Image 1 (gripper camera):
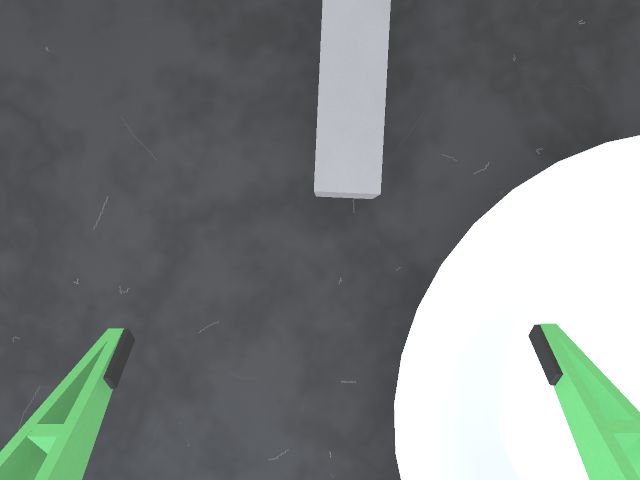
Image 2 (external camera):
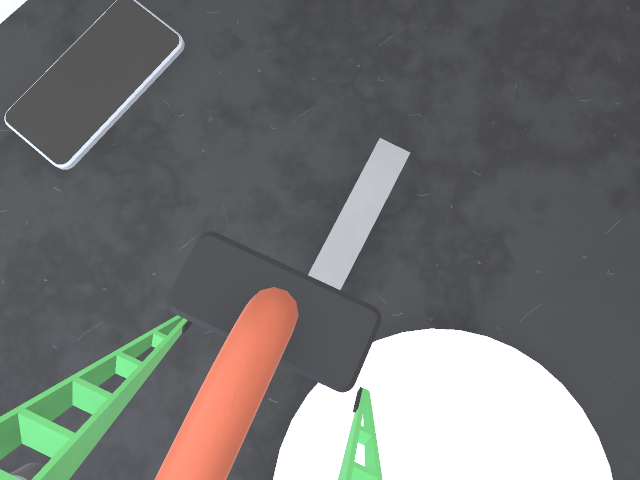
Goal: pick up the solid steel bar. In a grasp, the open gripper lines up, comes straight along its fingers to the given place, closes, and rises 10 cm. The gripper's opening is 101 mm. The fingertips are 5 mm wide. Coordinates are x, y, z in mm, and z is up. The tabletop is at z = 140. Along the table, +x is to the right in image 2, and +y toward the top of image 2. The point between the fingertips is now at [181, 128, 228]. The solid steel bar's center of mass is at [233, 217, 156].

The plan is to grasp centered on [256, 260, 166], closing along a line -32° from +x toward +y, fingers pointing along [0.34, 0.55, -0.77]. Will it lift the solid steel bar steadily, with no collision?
No.
